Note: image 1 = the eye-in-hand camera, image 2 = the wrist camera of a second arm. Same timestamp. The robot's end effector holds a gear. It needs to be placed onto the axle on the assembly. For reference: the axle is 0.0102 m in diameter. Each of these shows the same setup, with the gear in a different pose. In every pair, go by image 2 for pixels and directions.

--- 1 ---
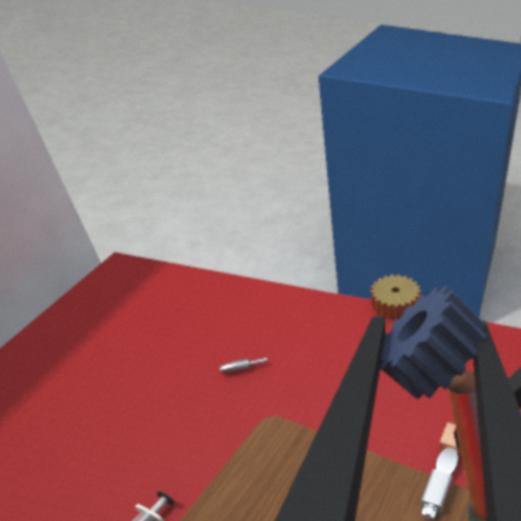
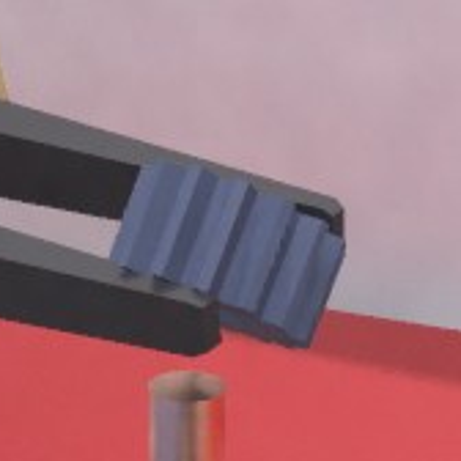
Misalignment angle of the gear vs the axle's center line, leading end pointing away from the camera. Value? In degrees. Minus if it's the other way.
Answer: -26

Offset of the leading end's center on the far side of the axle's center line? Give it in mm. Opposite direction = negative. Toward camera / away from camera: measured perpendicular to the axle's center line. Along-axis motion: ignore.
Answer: 2.9

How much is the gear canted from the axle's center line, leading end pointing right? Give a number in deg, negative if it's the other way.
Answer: -20

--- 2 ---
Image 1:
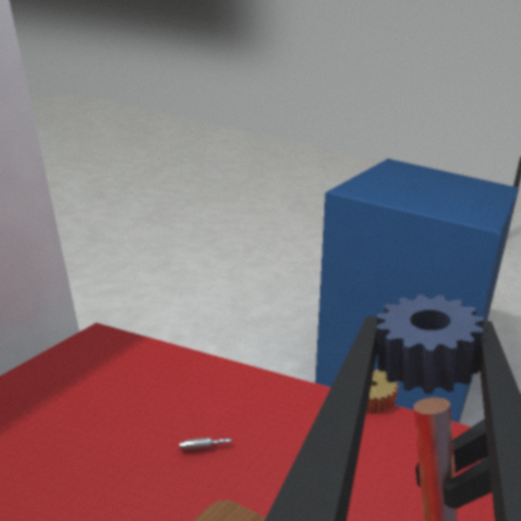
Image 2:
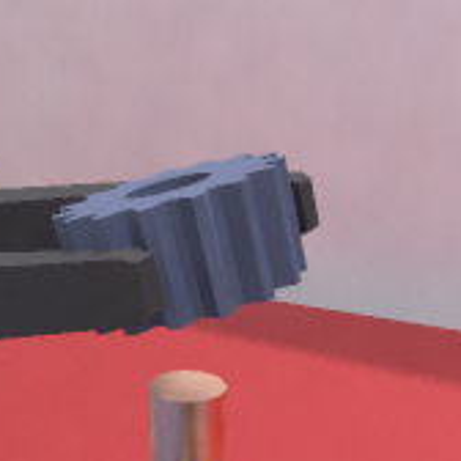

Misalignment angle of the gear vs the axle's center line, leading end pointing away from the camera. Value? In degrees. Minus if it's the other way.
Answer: -4

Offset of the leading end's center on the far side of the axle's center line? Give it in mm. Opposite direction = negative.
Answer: -0.9

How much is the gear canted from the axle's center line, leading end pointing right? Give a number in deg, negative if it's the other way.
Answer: 15

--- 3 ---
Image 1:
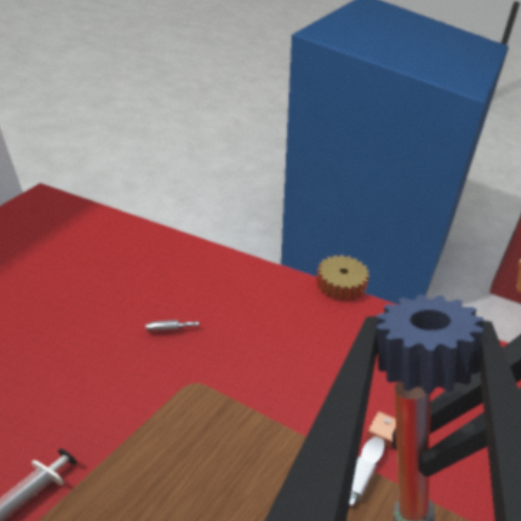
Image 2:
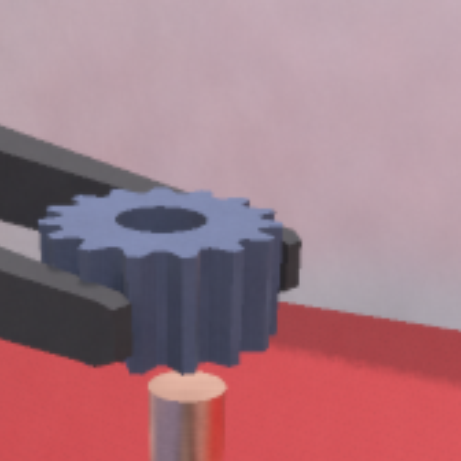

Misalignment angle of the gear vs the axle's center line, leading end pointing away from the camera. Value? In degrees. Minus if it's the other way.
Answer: 2

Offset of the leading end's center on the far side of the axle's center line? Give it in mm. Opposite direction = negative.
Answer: -3.4

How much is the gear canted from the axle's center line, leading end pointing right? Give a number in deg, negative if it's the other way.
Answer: 0

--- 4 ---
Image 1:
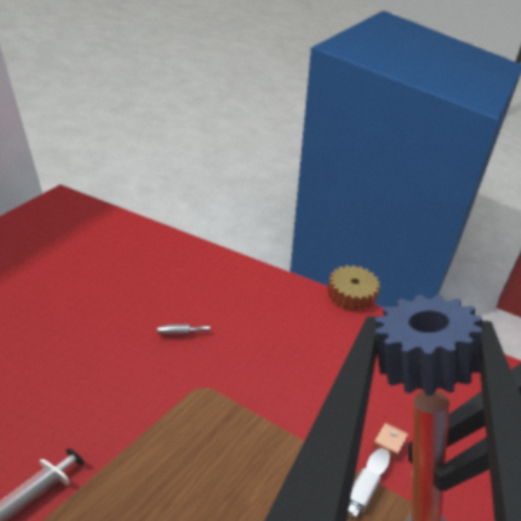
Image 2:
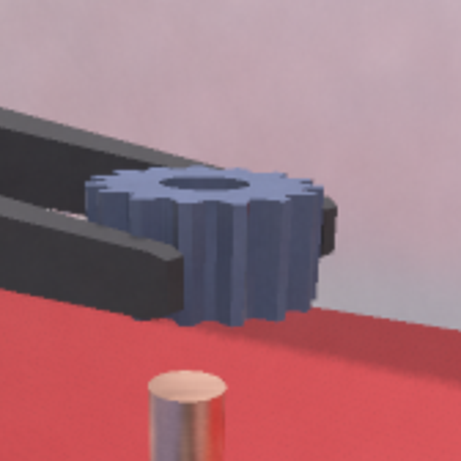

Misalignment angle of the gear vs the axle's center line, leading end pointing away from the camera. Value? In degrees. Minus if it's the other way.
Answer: -3

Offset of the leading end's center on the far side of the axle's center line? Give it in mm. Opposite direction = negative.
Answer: -0.3

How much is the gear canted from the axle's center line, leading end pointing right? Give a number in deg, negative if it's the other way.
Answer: 0
